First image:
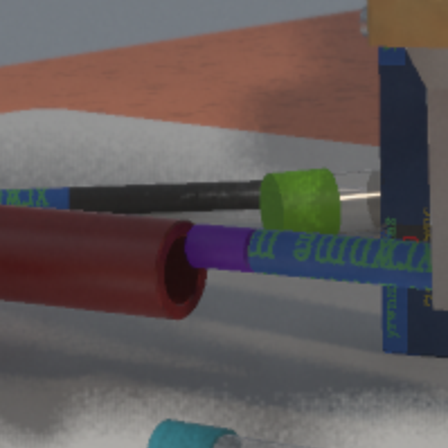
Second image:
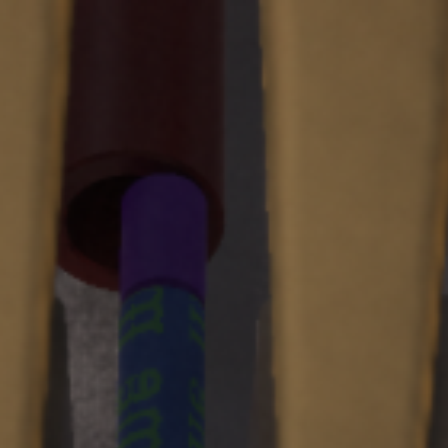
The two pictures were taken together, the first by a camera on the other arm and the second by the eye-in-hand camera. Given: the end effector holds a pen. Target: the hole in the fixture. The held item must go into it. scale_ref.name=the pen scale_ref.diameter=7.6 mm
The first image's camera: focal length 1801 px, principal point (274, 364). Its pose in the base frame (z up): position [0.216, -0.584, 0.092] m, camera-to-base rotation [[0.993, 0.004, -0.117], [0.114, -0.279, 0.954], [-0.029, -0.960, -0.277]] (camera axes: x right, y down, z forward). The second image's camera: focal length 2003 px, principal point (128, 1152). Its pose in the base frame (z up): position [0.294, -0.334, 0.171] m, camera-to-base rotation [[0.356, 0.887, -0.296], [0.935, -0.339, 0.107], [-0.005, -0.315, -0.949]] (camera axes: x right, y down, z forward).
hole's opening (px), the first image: (183, 270)
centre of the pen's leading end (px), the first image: (192, 245)
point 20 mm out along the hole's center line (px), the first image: (285, 280)
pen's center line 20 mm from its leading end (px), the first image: (294, 254)
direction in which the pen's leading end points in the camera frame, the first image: [-0.88, -0.11, 0.46]
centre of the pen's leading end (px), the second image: (164, 197)
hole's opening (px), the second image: (129, 227)
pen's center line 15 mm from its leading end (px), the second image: (162, 334)
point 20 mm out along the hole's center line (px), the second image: (125, 408)
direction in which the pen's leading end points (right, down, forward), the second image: [0.02, -0.95, 0.31]
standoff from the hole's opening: 0.1 mm
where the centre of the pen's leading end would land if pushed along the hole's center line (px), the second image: (164, 196)
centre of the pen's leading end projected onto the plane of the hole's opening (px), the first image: (191, 245)
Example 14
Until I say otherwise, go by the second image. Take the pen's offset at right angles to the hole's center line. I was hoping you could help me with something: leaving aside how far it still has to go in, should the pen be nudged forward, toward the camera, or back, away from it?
back
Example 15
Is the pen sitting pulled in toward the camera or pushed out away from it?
Pulled in toward the camera, 3.8 mm.
